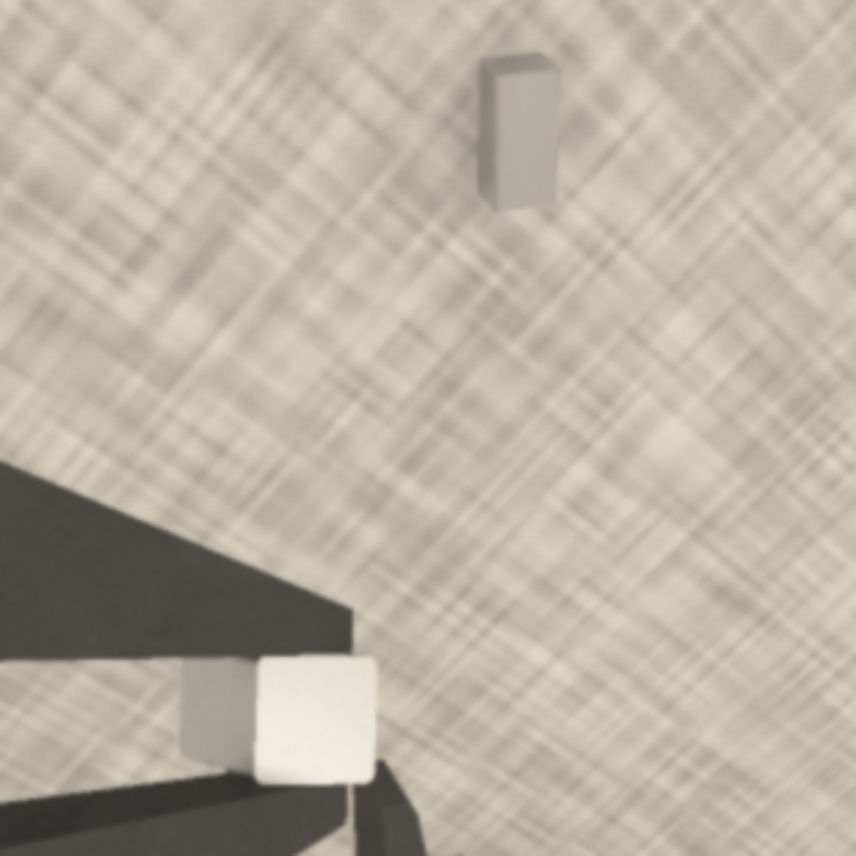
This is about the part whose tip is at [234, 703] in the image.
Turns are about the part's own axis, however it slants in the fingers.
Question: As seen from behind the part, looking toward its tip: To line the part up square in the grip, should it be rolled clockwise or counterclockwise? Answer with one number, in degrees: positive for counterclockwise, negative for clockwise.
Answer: 0
